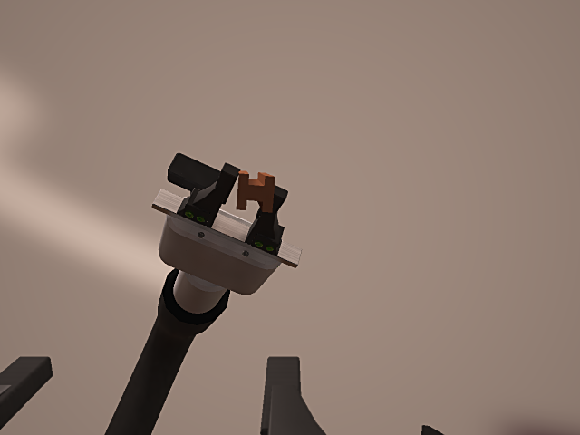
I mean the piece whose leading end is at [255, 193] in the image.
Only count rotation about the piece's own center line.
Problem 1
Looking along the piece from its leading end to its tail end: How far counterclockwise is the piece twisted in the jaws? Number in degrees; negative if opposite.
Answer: 19

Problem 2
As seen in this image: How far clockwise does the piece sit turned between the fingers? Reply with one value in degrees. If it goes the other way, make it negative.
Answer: -19
